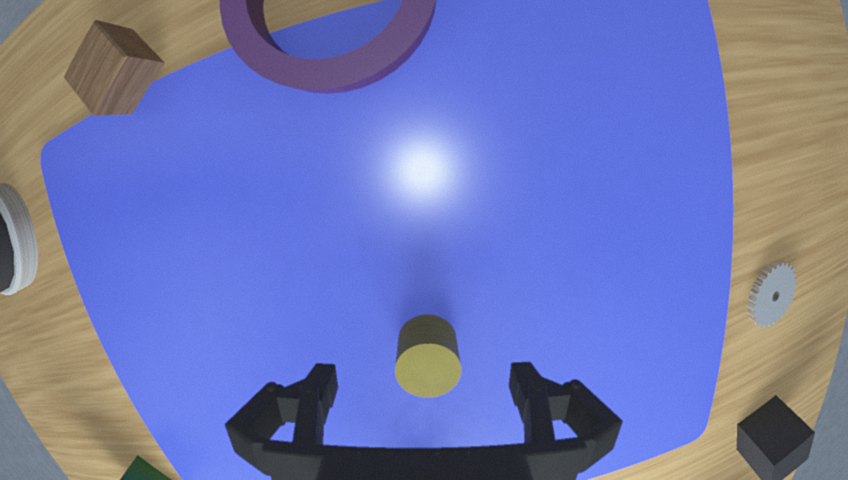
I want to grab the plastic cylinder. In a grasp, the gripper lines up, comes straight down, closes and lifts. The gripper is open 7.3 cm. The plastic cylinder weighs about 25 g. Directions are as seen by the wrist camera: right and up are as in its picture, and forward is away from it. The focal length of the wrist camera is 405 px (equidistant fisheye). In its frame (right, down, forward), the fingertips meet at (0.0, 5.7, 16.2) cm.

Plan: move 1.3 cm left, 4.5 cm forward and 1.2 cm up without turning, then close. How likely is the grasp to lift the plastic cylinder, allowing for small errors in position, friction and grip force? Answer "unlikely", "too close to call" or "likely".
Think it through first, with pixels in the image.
Open fingertips: (329, 325) and (468, 325)
Their height above the table: 1.5 cm
Way in: clear.
The fingers overlap it by 1.7 cm from their tips.
They meet a corner or a slope.
That's too steep for friction to hold.
Answer: unlikely
